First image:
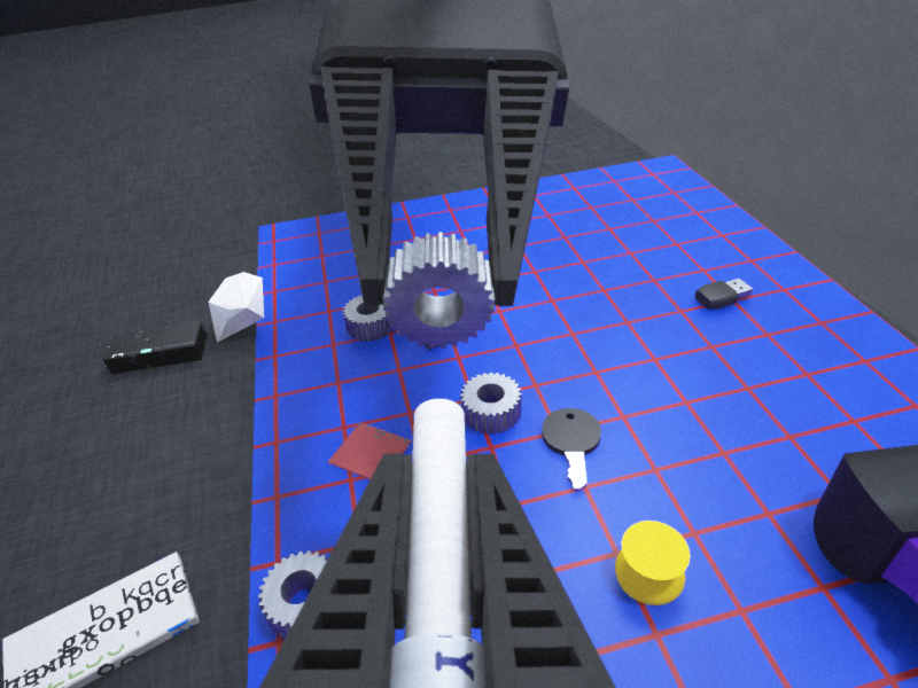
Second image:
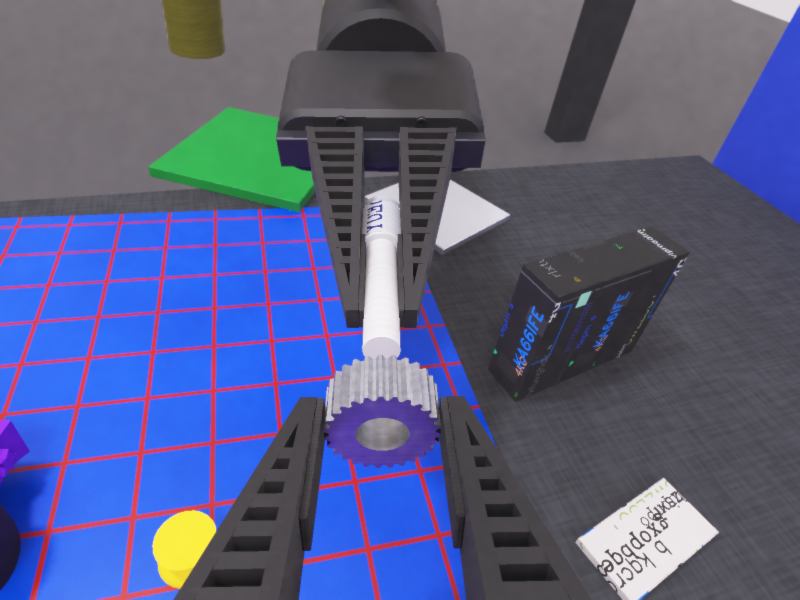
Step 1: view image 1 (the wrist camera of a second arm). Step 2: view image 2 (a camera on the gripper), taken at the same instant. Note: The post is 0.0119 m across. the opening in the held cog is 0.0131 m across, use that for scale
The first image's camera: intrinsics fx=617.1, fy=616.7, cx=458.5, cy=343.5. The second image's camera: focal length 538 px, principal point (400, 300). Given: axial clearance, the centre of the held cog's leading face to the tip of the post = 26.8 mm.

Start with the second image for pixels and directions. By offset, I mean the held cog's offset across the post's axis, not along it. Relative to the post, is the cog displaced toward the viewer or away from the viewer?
Toward the viewer
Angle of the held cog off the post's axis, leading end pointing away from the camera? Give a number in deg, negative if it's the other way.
0
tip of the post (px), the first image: (439, 415)
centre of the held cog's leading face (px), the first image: (439, 307)
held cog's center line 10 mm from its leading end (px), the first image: (438, 284)
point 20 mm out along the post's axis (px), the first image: (439, 357)
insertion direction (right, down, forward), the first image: [0.02, 0.67, -0.74]
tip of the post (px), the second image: (381, 350)
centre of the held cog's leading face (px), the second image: (382, 392)
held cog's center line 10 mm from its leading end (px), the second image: (382, 424)
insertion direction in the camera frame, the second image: [-0.03, -0.64, 0.77]
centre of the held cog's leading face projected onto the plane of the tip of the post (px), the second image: (382, 323)
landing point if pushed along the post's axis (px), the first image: (438, 382)
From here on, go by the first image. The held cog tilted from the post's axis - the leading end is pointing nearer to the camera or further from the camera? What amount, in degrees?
0°
